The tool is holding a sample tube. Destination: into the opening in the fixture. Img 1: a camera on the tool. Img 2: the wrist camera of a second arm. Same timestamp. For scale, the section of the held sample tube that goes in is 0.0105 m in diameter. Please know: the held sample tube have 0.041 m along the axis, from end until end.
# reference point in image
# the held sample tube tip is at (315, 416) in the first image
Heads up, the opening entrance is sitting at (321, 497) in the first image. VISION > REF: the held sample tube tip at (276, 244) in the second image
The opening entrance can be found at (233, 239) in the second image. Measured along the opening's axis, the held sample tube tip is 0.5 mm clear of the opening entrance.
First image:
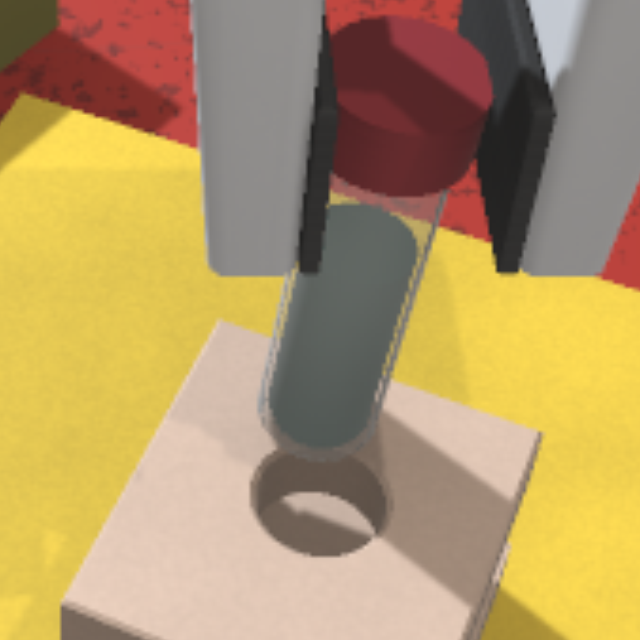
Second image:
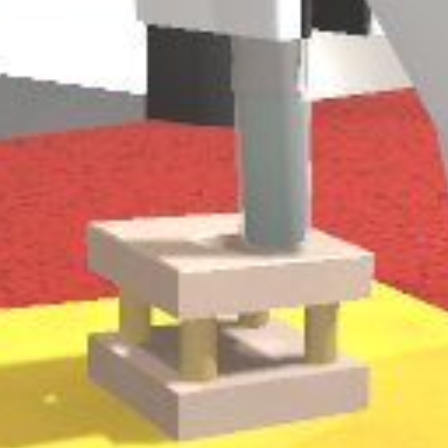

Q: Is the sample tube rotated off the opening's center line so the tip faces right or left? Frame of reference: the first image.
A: Left
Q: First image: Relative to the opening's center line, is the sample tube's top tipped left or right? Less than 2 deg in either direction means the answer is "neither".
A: Right
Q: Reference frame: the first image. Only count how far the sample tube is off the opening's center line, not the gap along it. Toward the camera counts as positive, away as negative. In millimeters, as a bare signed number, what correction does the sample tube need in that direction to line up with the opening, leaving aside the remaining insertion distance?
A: 8.0
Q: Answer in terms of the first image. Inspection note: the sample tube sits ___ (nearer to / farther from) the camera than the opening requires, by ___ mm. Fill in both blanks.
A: Farther from, 8.0 mm
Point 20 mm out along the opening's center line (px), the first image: (342, 347)
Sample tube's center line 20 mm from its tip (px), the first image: (355, 265)
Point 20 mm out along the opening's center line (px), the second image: (234, 107)
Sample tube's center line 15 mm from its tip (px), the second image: (273, 145)
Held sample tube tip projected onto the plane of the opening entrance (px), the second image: (276, 248)
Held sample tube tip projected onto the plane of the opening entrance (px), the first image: (314, 420)
